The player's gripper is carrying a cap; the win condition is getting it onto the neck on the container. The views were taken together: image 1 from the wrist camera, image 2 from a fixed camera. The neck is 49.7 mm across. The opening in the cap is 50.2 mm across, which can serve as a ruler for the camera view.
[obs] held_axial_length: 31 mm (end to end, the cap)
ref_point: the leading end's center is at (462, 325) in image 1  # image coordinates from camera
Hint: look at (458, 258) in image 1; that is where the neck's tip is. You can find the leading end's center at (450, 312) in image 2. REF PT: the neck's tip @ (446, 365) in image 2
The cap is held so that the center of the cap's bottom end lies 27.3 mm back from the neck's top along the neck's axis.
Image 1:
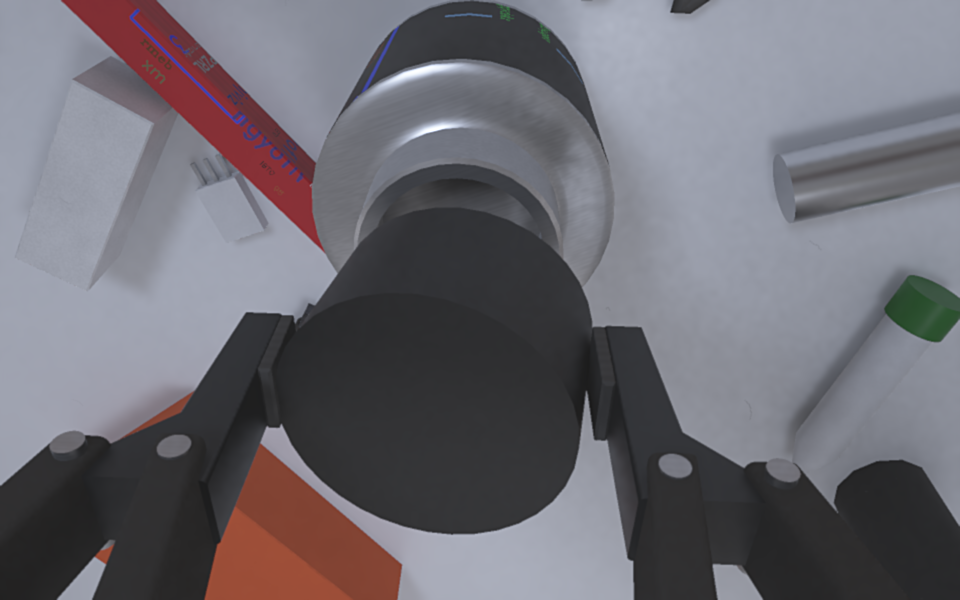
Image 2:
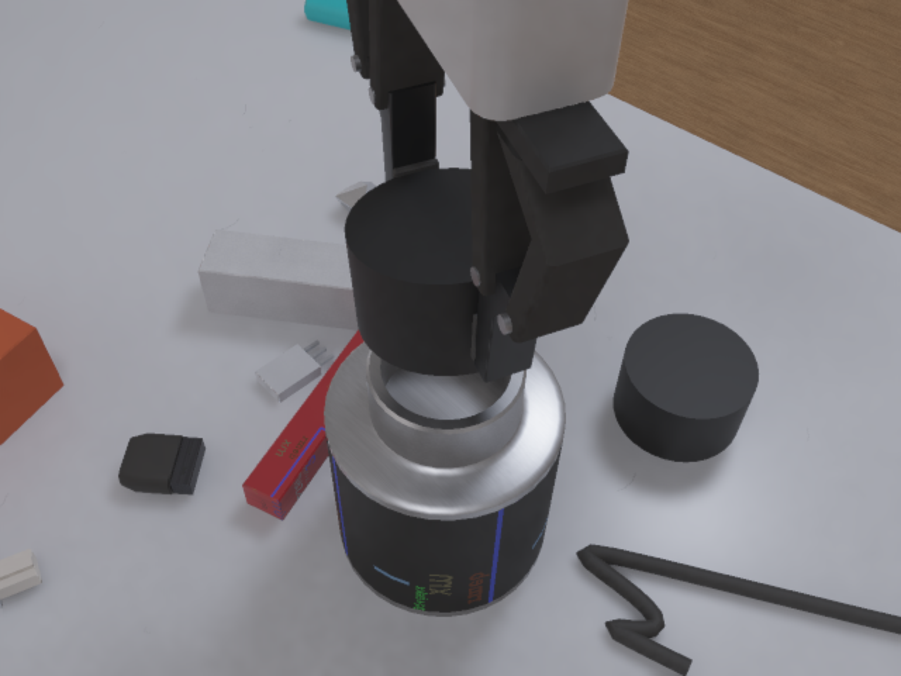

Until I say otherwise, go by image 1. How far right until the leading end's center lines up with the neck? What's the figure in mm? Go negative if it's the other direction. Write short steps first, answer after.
Leading end at (462, 325), neck at (458, 258)
Gap along the axis ≈ 27.3 mm
Pushed straight on, it lands at (467, 259)
Its miss has a component of 9.5 px right
Scale that way ≈ 4.25 px/mm
Offset = 9.5 / 4.25 = 2.2 mm
Answer: -2.2

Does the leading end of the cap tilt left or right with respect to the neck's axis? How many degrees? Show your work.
Leading end at (462, 325)
30 mm back along its center line: (424, 421)
If it were straight, that would be at (453, 424)
The difference has a component of 29.7 px left
At about 5.84 px/mm, that's 29.7 / 5.84 = 5.1 mm
Its rear end leans asin(5.1 / 30) = 10° that way, so its leading end points right
Answer: 10° right

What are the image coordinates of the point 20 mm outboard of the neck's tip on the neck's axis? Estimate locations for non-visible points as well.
(453, 304)

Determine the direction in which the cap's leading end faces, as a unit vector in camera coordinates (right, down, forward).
[0.20, -0.52, 0.83]

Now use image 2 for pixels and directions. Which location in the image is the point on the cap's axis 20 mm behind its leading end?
(447, 255)

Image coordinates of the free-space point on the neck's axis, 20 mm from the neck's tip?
(447, 323)

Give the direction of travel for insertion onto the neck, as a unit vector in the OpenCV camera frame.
[-0.02, 0.63, 0.78]

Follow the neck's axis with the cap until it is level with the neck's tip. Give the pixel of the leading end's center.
(448, 370)
